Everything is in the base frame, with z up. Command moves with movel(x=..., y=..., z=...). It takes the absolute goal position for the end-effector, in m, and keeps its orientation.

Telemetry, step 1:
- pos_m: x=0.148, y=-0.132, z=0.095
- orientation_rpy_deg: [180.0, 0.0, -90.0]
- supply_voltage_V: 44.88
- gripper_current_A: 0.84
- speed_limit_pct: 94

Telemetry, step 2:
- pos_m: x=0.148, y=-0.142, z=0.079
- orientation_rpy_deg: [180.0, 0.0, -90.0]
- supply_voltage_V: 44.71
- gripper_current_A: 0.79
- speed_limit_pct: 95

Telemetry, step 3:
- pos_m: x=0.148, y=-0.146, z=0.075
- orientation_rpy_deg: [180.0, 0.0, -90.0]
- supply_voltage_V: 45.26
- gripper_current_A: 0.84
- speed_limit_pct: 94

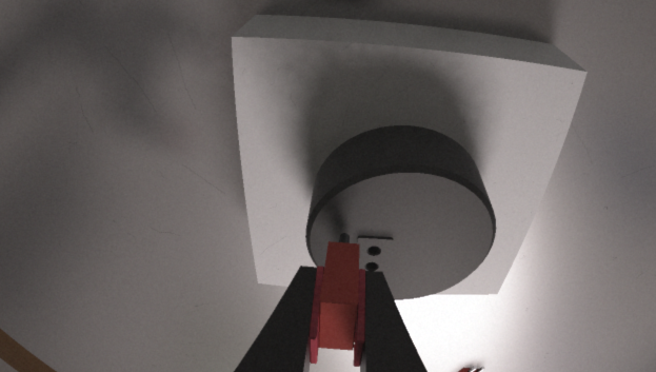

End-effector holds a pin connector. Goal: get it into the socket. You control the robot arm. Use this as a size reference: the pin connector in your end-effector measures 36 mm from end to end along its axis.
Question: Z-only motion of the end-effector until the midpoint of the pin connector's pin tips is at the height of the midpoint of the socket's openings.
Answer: movel(x=0.148, y=-0.146, z=0.074)

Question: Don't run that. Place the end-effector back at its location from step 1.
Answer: movel(x=0.148, y=-0.132, z=0.095)

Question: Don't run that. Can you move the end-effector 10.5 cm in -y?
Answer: movel(x=0.148, y=-0.251, z=0.075)
